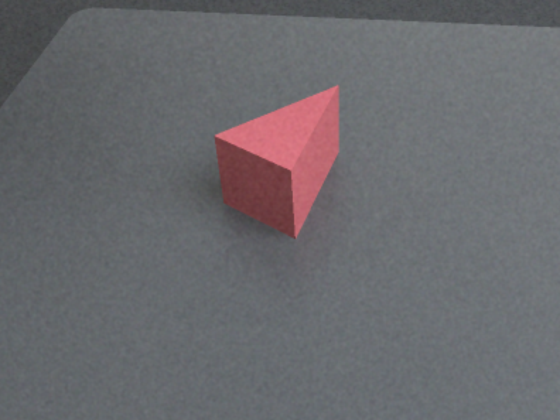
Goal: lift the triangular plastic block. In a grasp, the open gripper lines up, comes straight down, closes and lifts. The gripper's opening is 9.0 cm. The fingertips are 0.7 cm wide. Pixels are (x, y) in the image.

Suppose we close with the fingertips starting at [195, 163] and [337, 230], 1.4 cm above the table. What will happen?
It's held firmly, and lifts cleanly.
